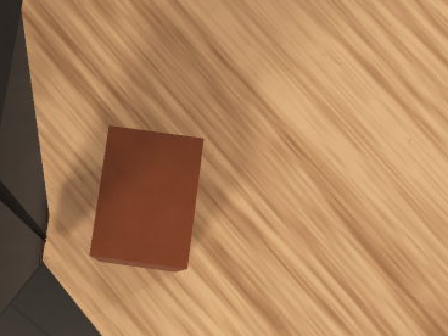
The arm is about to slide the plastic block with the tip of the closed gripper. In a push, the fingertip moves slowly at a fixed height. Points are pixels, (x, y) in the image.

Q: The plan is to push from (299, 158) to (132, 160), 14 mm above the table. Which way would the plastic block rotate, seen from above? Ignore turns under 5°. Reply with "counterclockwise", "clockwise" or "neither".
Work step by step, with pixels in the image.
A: In the image, it goes mostly left.
The center of mass is at (145, 207).
The push's line passes above the center of mass.
Pushing left, above the center of mass, turns it counterclockwise.
Answer: counterclockwise
